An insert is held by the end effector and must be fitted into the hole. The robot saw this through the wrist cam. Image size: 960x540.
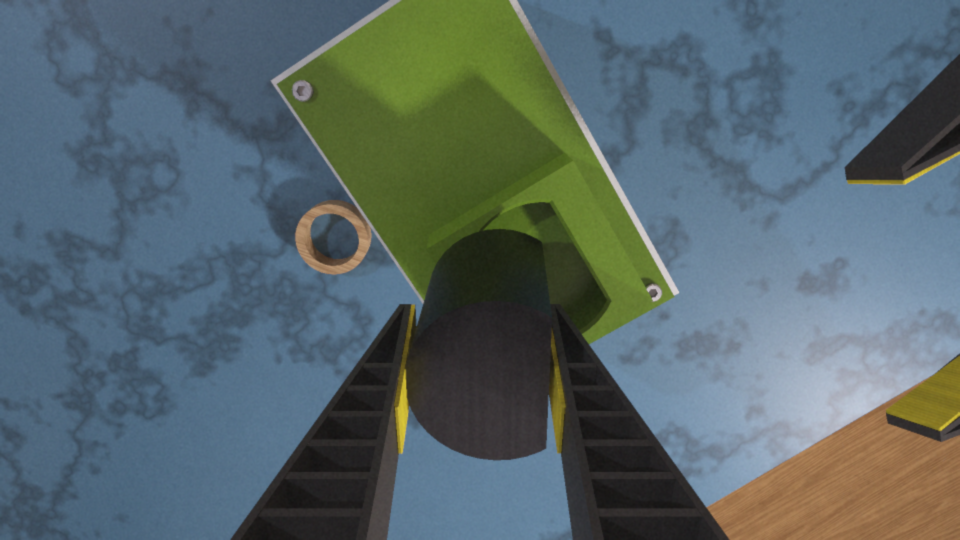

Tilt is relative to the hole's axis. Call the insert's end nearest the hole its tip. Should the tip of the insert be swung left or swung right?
It should be swung left.

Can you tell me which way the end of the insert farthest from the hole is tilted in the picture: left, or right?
Left

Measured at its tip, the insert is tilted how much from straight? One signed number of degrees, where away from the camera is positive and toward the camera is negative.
-4°

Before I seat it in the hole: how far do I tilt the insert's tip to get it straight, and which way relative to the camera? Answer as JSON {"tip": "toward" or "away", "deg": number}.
{"tip": "away", "deg": 4}

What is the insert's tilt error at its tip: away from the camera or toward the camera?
The tip is off by 4° toward the camera.

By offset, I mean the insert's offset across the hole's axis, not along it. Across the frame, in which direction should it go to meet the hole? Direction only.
right

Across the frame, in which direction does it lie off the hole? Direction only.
left

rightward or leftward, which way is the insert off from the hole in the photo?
leftward

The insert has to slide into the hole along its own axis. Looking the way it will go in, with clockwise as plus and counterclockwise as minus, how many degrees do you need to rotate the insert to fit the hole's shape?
-32°

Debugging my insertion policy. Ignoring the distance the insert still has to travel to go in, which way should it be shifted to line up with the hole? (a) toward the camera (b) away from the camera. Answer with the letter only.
a

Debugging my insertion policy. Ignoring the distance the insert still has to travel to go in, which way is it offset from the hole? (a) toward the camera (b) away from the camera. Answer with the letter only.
b

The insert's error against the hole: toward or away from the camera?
Away
